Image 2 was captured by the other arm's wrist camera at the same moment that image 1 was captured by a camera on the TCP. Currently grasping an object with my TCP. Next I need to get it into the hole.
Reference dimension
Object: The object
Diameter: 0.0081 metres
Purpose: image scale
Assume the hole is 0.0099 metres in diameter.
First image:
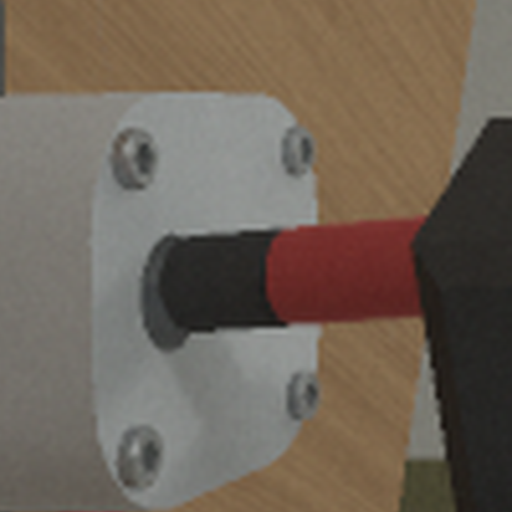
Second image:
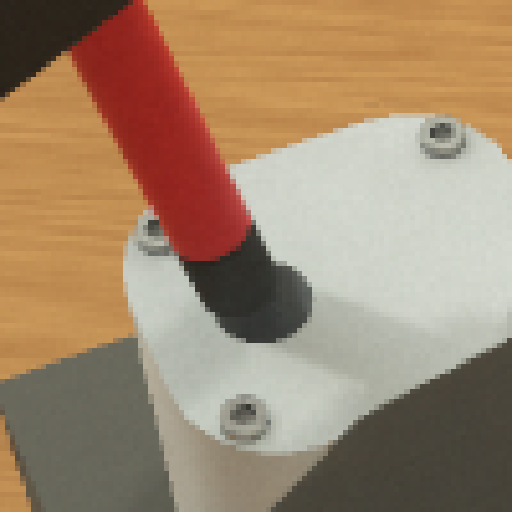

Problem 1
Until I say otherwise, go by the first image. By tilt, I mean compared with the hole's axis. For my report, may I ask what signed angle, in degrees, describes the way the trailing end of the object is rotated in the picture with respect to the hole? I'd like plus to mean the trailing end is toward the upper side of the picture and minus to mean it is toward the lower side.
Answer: +3°

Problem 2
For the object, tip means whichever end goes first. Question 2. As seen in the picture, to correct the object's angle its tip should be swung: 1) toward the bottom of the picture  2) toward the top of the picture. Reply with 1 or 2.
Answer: 2

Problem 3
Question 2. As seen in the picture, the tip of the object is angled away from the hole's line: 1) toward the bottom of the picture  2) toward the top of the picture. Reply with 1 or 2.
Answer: 1

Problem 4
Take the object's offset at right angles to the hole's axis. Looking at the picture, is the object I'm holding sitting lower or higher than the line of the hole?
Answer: higher

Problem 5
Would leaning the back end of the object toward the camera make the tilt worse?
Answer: Yes

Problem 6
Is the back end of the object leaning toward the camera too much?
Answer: Yes

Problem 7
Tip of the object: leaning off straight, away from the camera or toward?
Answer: Away

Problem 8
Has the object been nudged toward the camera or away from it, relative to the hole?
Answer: Toward it

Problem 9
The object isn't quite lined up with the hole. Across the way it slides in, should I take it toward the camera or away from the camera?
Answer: away
